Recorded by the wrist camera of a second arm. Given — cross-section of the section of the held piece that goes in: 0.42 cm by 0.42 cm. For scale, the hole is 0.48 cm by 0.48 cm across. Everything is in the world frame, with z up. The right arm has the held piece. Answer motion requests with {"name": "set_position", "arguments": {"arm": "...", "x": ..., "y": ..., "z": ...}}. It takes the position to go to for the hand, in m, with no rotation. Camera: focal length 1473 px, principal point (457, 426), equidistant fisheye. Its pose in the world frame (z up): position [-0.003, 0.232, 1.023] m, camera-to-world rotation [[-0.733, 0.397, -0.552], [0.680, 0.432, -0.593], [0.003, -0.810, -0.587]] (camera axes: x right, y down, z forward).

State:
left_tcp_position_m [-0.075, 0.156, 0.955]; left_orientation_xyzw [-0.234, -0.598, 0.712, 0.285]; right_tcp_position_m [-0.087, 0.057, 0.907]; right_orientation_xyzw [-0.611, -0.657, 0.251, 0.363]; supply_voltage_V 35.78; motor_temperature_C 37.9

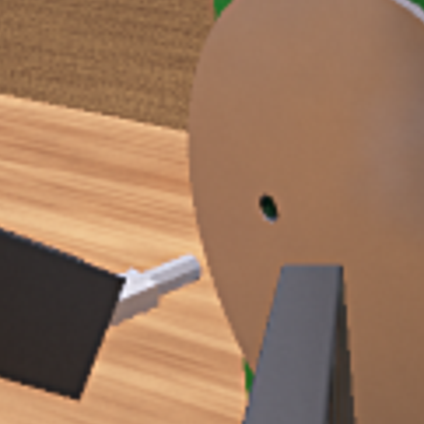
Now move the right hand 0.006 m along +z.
{"name": "set_position", "arguments": {"arm": "right", "x": -0.087, "y": 0.057, "z": 0.913}}

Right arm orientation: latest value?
[-0.611, -0.657, 0.251, 0.363]

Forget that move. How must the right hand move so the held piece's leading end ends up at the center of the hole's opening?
{"name": "set_position", "arguments": {"arm": "right", "x": -0.107, "y": 0.050, "z": 0.908}}
